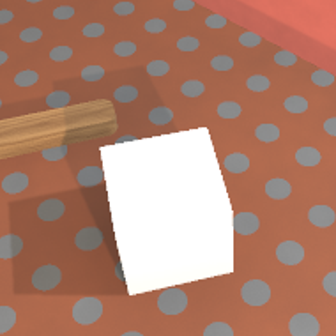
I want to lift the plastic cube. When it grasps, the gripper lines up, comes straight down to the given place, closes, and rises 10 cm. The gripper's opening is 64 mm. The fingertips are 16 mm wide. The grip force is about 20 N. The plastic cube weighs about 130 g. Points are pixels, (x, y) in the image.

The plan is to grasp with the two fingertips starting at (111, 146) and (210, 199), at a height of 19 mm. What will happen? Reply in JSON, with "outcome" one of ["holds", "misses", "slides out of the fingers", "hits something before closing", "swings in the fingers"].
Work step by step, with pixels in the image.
Way in: a finger hits the plastic cube at (204, 168).
Answer: {"outcome": "hits something before closing"}
